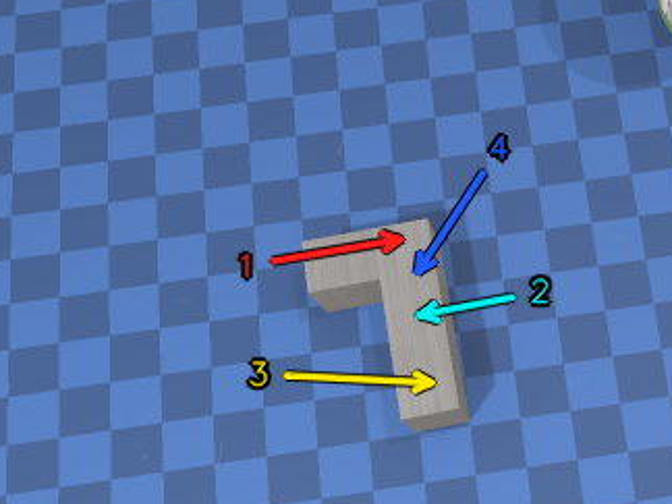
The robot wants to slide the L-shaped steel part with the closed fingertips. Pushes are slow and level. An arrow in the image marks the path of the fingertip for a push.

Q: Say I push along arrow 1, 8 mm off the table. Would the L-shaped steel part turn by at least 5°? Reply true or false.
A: true
